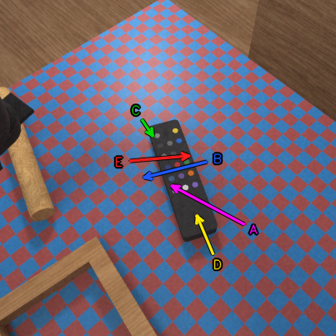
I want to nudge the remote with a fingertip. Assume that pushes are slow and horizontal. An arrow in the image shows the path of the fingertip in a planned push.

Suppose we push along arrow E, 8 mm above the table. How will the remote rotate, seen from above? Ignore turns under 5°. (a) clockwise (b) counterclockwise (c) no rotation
a
